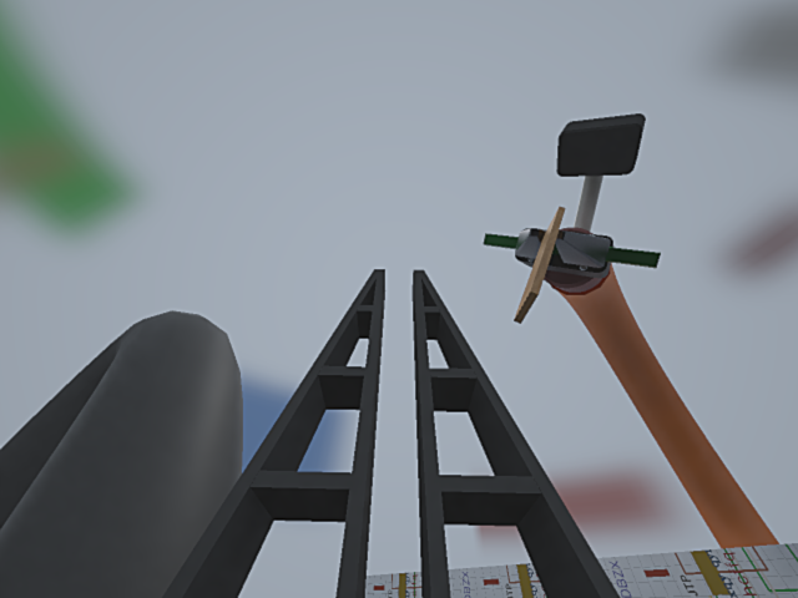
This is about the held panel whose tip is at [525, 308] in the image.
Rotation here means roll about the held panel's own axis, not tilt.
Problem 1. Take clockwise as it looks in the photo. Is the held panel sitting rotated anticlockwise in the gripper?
No
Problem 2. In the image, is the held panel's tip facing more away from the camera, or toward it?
Toward
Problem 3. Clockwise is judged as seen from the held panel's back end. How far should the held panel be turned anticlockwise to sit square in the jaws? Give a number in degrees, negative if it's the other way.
-19
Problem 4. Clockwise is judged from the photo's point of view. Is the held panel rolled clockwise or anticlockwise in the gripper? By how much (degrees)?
Clockwise, 19°
